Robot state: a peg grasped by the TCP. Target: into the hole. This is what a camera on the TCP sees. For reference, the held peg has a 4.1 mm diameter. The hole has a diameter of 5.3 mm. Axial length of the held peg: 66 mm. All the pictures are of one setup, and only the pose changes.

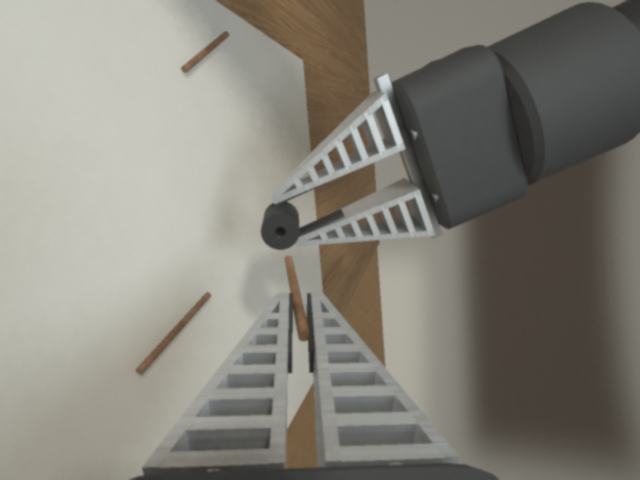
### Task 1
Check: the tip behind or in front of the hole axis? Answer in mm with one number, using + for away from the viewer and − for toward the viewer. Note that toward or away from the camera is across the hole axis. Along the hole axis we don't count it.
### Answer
+9.6

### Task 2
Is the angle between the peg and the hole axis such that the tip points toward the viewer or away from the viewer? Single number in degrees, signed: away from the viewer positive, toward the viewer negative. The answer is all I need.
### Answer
+3

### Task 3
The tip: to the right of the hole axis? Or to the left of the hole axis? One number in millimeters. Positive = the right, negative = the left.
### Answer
+4.9

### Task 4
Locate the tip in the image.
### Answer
(288, 259)

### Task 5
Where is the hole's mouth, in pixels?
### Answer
(280, 232)

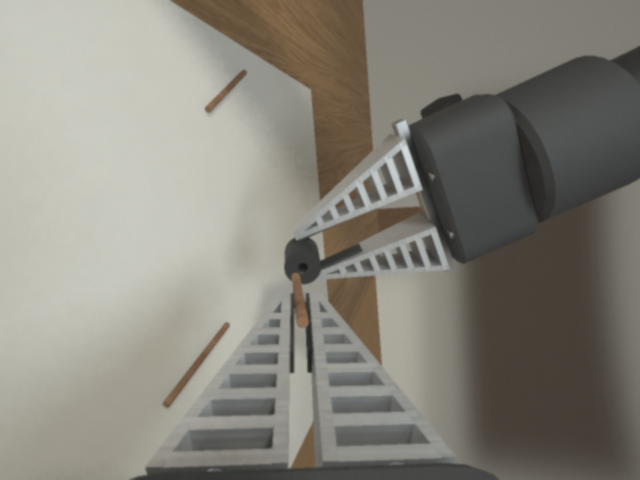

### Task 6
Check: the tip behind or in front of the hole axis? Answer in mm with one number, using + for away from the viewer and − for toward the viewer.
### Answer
-0.8

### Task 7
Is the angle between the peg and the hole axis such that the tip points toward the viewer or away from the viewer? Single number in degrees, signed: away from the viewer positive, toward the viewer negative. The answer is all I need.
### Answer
+14

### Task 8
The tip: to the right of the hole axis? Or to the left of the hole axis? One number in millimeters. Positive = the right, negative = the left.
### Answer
-3.8

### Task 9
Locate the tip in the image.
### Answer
(295, 276)

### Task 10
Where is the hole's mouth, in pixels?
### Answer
(302, 268)

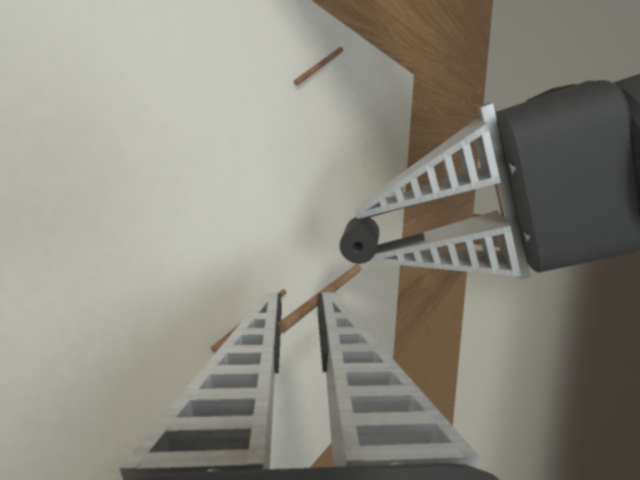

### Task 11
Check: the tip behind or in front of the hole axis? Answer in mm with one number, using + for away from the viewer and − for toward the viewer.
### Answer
+3.2

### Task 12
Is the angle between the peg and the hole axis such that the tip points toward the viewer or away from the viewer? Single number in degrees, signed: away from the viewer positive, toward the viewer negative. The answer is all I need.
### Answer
+2

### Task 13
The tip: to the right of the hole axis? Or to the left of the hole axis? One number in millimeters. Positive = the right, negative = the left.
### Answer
+3.0

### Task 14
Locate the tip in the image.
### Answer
(357, 268)

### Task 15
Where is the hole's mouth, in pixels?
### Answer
(357, 246)

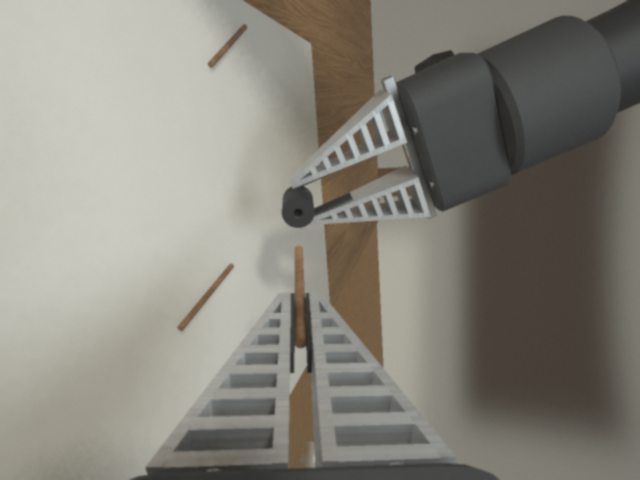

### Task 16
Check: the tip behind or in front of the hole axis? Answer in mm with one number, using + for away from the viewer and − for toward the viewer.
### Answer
-0.1

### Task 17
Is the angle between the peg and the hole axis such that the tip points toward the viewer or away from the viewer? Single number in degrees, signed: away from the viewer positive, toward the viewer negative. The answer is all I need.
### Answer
0

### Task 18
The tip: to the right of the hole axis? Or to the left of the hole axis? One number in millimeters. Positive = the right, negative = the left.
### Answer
-0.1

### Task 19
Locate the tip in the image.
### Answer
(298, 249)

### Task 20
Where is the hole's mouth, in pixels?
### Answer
(298, 213)

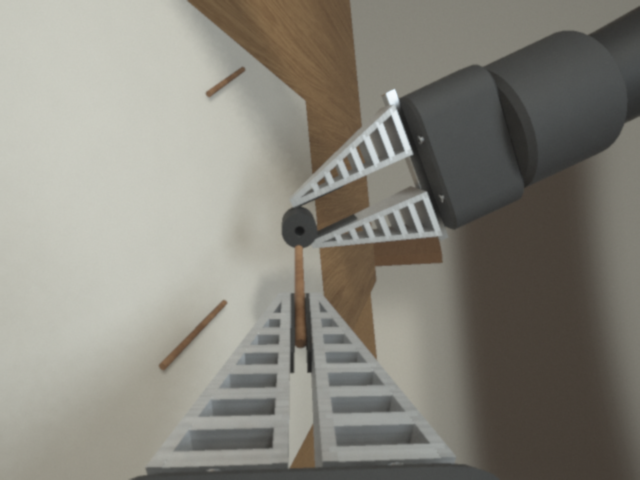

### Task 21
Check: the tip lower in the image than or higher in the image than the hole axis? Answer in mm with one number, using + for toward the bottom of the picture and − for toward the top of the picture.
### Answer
+3.2

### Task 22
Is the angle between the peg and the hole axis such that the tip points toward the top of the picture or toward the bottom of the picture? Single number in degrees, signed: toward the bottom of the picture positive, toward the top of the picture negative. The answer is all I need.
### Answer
-12

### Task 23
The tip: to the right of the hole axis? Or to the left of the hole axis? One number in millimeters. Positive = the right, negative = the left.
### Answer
-1.3

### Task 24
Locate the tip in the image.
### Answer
(298, 249)

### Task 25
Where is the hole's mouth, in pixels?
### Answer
(299, 231)

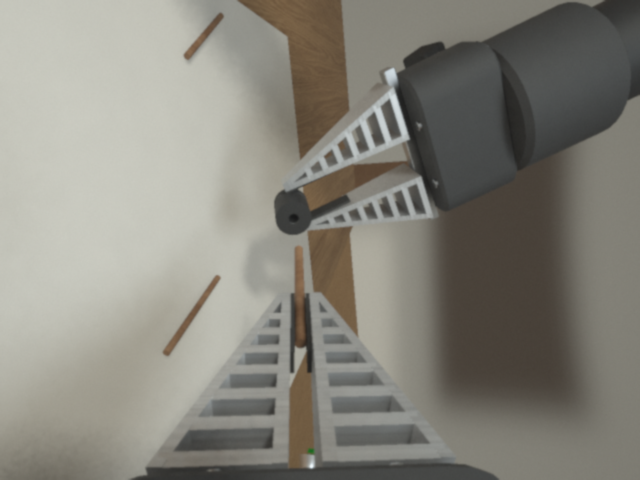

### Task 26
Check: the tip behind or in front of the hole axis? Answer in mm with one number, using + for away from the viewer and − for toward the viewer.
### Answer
+4.8

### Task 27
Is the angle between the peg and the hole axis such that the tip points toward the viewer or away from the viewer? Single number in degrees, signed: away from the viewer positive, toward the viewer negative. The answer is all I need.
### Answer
+1

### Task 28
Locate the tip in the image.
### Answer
(298, 249)

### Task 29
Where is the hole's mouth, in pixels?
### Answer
(293, 218)
